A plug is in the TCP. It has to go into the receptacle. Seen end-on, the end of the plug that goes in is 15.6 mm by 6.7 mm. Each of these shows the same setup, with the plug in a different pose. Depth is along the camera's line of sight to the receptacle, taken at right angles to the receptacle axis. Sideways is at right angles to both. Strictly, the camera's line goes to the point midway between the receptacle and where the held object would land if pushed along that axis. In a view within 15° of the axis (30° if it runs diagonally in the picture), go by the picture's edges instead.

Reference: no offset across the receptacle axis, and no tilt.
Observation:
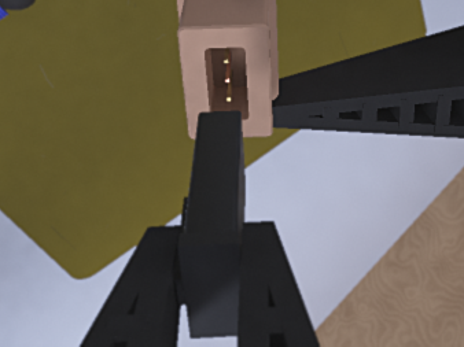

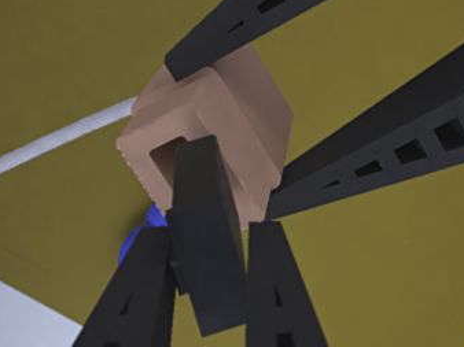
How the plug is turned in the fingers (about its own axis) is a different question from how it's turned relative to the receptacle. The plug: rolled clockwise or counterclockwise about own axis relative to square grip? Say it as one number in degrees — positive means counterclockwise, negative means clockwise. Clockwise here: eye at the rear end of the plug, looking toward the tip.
12
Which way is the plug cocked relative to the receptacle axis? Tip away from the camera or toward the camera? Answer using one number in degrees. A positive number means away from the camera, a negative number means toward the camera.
11
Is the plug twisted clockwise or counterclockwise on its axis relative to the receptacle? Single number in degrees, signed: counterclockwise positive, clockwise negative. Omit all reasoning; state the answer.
-16
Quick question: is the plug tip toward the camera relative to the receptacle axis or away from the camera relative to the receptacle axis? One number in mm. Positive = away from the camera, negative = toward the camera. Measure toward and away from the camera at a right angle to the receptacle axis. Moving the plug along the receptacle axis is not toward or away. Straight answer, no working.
-4
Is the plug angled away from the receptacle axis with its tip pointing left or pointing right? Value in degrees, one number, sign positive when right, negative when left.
-9
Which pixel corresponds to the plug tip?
[207, 182]
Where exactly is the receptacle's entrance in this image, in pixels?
[190, 181]

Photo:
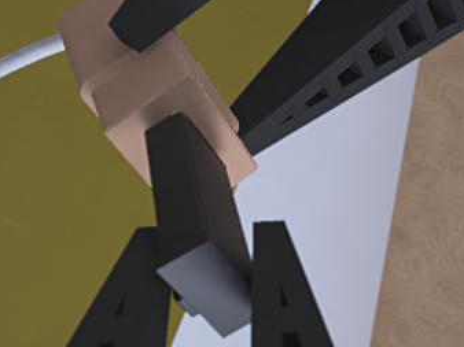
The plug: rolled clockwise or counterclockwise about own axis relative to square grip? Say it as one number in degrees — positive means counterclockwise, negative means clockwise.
25
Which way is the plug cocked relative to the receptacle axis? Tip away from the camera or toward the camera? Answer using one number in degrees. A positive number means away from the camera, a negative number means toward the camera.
-1
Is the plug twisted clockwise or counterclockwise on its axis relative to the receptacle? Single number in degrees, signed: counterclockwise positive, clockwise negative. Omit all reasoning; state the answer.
0
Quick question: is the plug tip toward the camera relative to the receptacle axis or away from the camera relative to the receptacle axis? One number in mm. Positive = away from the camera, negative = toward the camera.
-2
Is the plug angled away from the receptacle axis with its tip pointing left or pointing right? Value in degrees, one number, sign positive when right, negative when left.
10
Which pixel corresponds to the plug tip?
[186, 151]
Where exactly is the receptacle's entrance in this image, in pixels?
[187, 152]

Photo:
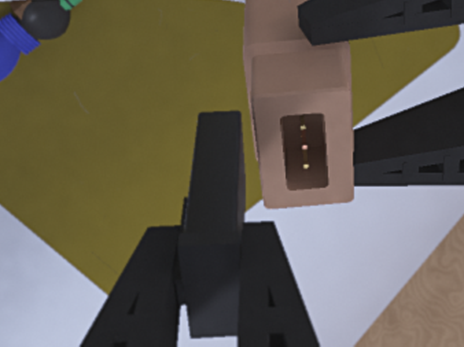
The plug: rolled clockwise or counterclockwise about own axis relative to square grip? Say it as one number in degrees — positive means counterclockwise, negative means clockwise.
0
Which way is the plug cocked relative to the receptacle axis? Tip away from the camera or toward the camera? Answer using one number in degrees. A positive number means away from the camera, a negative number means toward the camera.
0
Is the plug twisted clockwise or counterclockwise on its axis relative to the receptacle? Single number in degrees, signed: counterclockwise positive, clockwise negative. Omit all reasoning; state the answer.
-3
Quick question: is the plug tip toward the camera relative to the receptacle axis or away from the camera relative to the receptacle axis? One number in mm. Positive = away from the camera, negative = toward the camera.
-3
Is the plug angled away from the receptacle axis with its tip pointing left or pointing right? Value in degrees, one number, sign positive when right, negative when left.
0
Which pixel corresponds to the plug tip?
[222, 149]
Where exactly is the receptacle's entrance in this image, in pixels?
[305, 153]

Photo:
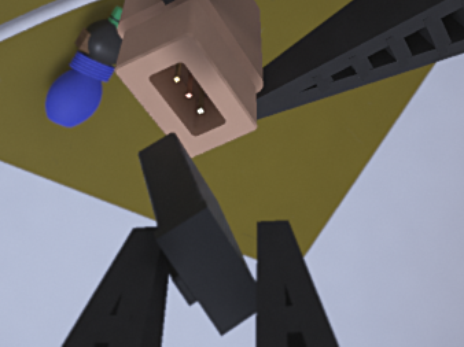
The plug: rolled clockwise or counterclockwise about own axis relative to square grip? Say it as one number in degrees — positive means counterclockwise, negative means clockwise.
25
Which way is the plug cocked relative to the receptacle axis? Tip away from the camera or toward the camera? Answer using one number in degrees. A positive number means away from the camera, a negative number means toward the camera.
20
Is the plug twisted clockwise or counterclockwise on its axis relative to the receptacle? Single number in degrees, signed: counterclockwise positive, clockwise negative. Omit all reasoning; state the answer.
-3
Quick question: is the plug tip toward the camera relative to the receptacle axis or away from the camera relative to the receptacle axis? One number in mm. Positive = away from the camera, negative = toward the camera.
2
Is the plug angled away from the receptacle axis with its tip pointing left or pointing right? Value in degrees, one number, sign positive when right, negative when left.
-12
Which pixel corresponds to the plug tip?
[178, 178]
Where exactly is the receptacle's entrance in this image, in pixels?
[188, 100]

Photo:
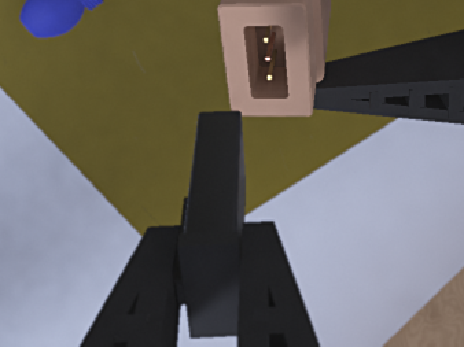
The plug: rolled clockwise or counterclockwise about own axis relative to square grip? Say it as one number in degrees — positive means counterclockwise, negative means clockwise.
0
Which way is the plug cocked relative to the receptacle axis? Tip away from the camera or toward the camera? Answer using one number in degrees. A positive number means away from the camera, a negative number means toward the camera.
2
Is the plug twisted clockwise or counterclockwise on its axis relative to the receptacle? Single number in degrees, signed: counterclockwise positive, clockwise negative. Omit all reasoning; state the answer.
-3
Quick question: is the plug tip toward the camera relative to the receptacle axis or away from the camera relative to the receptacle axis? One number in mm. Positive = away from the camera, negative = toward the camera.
3
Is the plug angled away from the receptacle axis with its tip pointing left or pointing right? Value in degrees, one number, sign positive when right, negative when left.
-8
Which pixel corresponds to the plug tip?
[222, 149]
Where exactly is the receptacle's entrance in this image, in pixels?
[266, 63]

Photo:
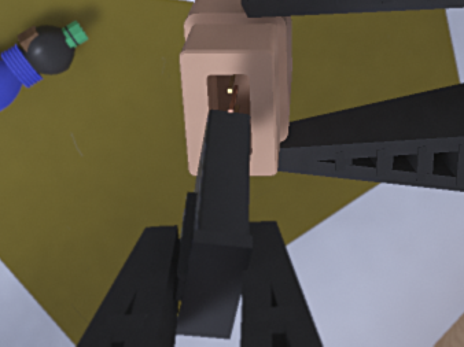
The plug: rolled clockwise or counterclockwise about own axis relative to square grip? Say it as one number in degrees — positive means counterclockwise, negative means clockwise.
-12
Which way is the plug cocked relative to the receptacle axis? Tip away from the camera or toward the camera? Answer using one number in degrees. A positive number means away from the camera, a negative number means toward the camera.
-6
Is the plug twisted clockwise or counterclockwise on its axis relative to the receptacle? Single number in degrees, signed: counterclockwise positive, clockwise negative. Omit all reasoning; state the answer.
-12
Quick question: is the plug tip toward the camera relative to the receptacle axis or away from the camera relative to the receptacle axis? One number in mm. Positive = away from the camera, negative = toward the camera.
0
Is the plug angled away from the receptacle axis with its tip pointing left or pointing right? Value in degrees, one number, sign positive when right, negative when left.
-6
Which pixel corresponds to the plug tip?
[222, 149]
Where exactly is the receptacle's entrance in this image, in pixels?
[229, 116]
